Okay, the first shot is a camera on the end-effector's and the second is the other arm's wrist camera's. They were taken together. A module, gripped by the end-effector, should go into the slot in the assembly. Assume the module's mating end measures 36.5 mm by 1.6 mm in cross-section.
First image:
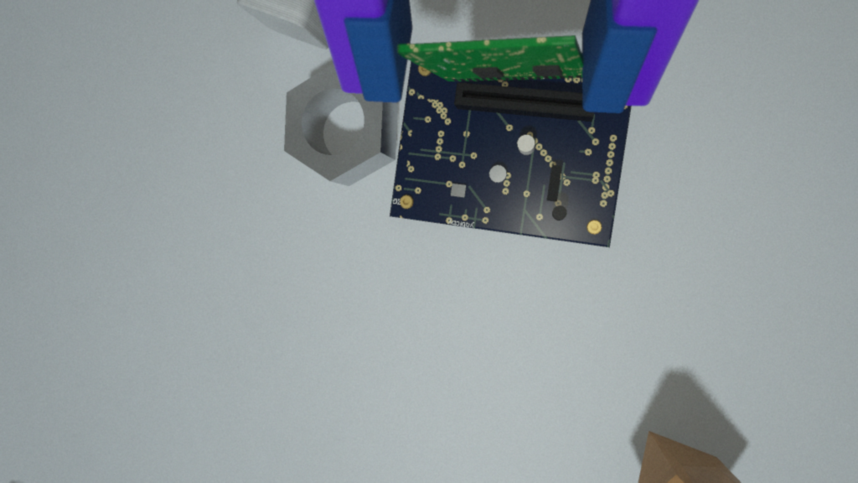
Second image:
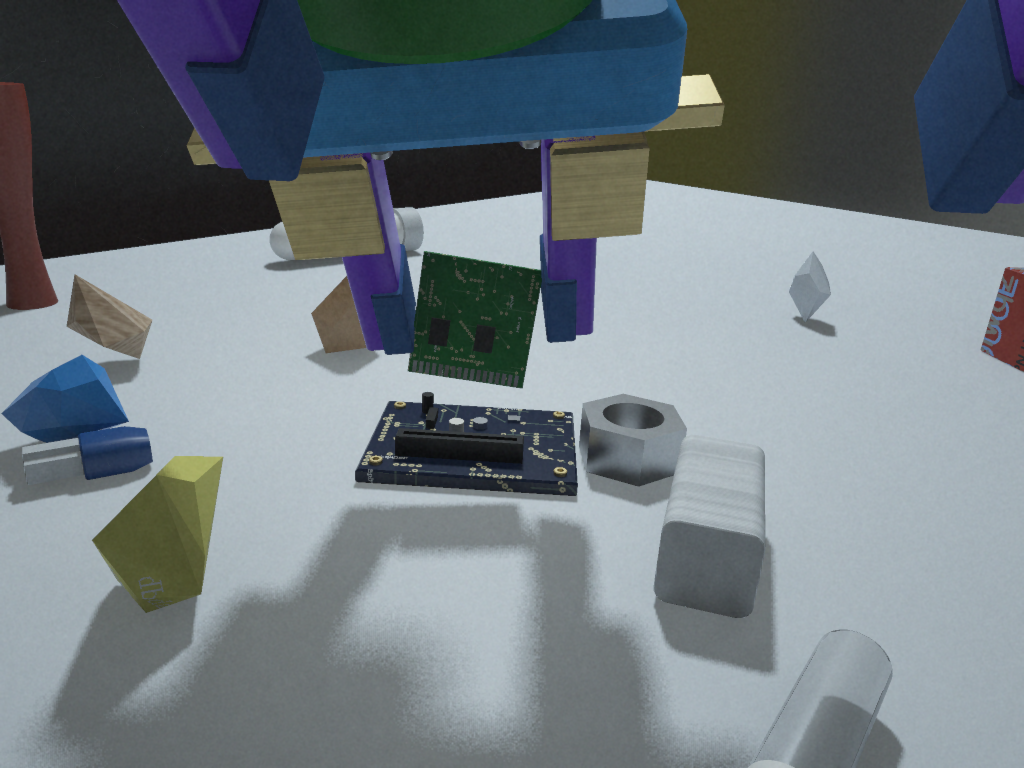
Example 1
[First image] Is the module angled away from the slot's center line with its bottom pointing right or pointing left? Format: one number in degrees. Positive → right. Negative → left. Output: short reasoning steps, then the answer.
Bottom at [515, 76]
30 mm back along its center line: [488, 52]
If it were straight, that would be at [507, 34]
The difference has a component of 19.0 px left
At about 4.83 px/mm, that's 19.0 / 4.83 = 3.9 mm
Its back end leans asin(3.9 / 30) = 7° that way, so its bottom points right
Final answer: 7
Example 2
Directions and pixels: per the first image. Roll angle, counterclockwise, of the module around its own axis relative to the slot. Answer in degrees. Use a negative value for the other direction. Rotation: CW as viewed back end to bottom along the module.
5
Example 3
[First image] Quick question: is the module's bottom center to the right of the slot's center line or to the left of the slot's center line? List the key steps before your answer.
Bottom at [515, 76], slot at [523, 99]
Gap along the axis ≈ 20.2 mm
Pushed straight in, it lands at [519, 96]
Its miss has a component of 4.0 px left
Scale that way ≈ 3.41 px/mm
Offset = 4.0 / 3.41 = 1.2 mm
Final answer: Left
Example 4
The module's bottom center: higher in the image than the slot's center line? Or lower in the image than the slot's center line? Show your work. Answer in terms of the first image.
Bottom at [515, 76], slot at [523, 99]
Gap along the axis ≈ 20.2 mm
Pushed straight in, it lands at [519, 96]
Its miss has a component of 2.9 px toward the top of the picture
Scale that way ≈ 3.37 px/mm
Offset = 2.9 / 3.37 = 0.9 mm
Final answer: Higher
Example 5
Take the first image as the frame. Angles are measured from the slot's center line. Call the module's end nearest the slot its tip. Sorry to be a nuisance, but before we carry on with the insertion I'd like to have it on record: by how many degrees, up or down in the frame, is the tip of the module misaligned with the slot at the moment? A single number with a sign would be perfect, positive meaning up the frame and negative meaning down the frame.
+6°
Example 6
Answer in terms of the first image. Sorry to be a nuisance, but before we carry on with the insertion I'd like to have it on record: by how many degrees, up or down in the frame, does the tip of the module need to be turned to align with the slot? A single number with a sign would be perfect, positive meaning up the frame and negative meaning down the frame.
-6°
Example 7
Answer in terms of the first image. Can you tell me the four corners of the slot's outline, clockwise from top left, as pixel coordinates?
[463, 90], [588, 101], [586, 108], [462, 97]
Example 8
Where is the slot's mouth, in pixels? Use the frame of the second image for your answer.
[460, 435]
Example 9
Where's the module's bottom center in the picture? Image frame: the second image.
[465, 379]
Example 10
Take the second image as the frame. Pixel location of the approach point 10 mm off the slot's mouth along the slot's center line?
[460, 408]
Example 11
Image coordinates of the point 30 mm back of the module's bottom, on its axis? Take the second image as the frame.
[480, 285]
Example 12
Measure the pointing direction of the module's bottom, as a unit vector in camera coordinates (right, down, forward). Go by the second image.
[-0.17, 0.95, 0.27]
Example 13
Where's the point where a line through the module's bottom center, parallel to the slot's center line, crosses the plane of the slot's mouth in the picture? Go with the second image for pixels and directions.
[463, 437]
